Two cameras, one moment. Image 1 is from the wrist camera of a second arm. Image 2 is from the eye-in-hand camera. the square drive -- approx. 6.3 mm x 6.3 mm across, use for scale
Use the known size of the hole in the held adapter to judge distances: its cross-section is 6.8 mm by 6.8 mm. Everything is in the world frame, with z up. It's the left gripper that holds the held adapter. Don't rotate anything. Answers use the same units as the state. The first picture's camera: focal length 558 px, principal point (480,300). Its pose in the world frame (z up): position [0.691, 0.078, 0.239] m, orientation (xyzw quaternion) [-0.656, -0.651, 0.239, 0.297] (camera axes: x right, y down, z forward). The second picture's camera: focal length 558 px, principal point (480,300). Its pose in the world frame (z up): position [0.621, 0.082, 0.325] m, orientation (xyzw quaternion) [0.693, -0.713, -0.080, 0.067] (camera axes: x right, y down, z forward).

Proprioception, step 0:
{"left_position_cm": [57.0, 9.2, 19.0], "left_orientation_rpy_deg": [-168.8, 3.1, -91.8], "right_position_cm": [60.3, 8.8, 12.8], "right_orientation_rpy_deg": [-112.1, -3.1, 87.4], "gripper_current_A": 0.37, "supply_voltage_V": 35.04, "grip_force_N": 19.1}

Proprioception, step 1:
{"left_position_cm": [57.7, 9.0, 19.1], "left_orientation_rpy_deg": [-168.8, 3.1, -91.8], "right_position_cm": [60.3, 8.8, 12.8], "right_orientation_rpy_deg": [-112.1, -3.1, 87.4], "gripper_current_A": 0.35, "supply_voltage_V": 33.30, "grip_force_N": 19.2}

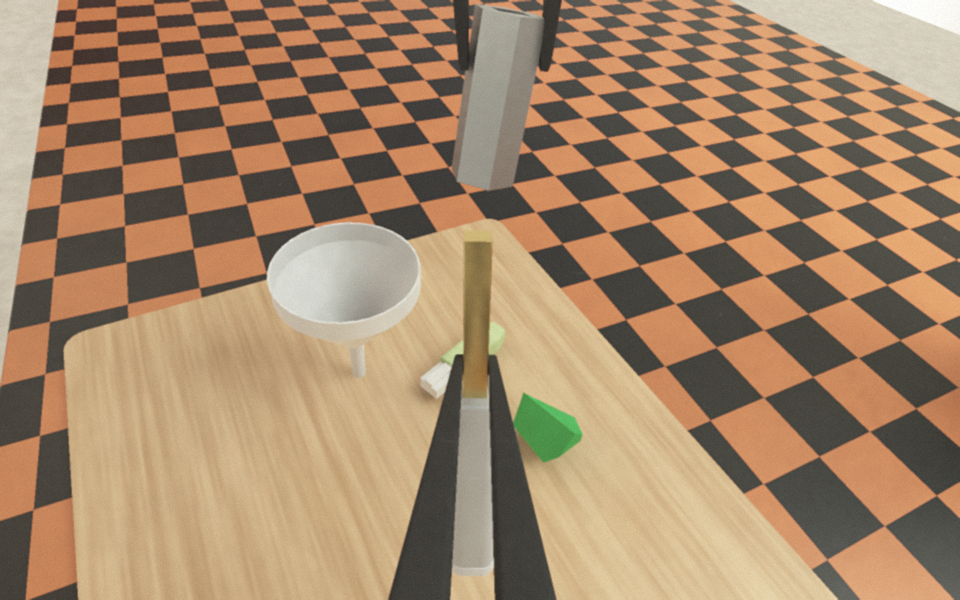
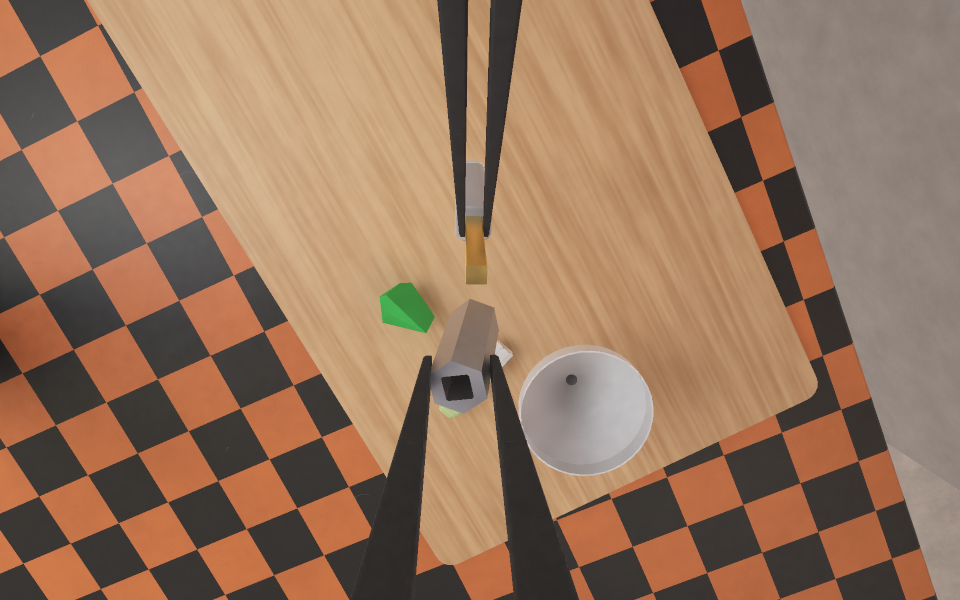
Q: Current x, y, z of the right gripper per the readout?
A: [60.3, 8.8, 12.8]
